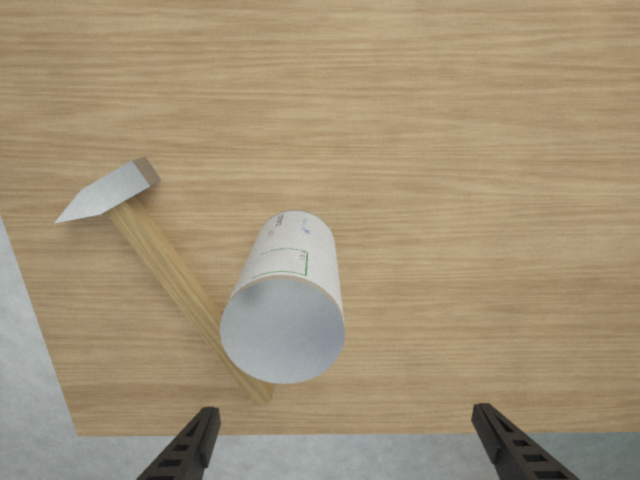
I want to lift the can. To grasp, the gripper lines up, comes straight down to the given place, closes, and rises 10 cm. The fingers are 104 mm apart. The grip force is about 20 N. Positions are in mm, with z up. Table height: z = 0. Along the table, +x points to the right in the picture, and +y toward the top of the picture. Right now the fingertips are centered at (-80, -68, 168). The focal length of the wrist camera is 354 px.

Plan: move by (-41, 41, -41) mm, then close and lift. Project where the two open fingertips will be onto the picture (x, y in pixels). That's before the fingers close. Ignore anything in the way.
(147, 281) and (364, 278)

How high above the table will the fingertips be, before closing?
127 mm

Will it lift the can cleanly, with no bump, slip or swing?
No.
